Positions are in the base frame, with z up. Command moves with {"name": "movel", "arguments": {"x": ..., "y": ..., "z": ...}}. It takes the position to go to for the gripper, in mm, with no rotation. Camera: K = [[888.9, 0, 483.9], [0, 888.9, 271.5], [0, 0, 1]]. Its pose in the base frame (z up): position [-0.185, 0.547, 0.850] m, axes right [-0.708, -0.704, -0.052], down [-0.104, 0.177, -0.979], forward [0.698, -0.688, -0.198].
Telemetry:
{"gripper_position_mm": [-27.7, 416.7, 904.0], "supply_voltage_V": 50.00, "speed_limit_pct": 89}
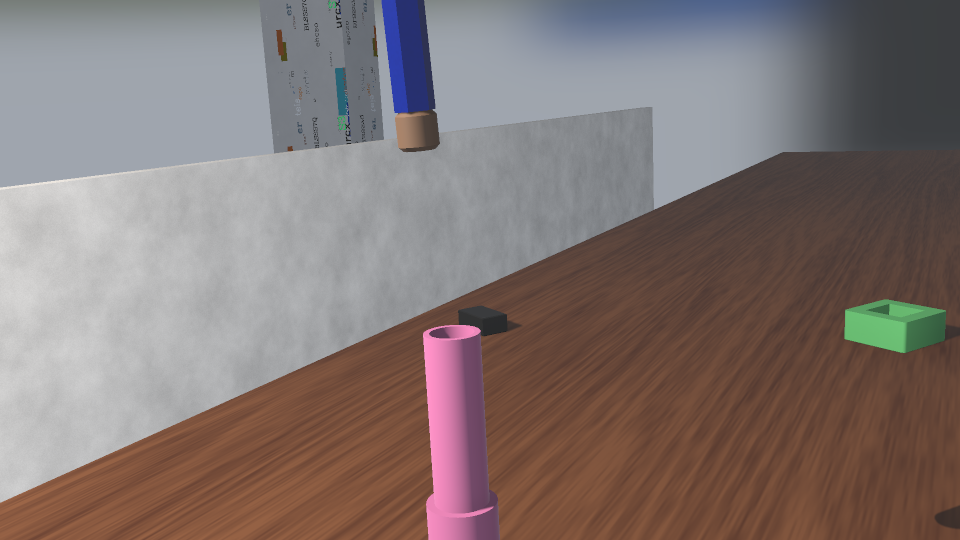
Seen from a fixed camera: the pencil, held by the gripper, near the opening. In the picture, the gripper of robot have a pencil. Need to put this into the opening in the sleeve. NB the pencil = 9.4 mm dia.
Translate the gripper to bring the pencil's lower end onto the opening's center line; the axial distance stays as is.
{"name": "movel", "arguments": {"x": -32.3, "y": 414.5, "z": 904.0}}
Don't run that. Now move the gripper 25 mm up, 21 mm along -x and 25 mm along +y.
{"name": "movel", "arguments": {"x": -48.7, "y": 441.7, "z": 929.0}}
